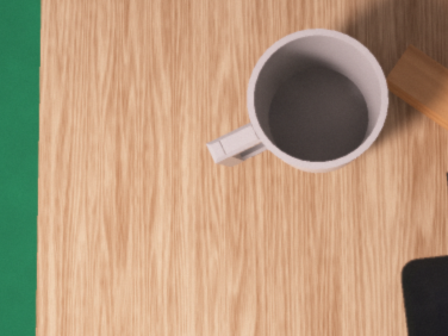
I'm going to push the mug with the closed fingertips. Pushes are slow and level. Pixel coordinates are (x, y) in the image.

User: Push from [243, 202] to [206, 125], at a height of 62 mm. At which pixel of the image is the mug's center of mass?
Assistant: [308, 115]

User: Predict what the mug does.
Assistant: It slides, and turns clockwise by about 30° (seen from above).
